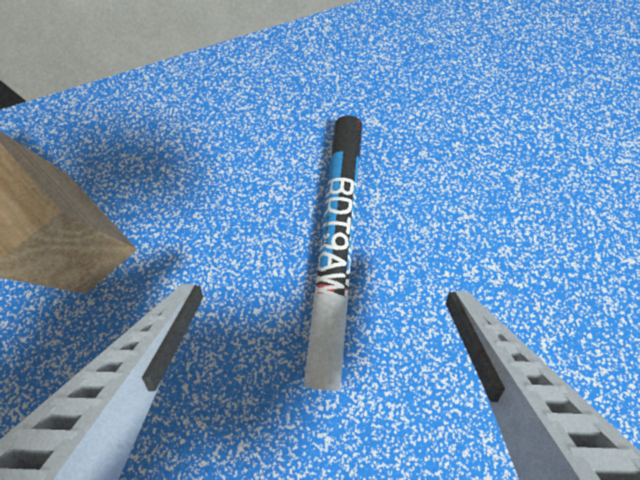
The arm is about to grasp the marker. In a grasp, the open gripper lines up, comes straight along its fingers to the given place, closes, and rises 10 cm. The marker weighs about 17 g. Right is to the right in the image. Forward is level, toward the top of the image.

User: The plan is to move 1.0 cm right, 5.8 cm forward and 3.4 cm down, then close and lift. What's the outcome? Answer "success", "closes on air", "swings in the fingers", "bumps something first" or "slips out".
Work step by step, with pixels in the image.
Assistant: Open fingertips: (259, 187) and (425, 190)
Their height above the table: 1.6 cm
Way in: clear.
The fingers overlap it by 0.3 cm from their tips.
They meet a corner or a slope.
That's too steep for friction to hold.
Answer: slips out
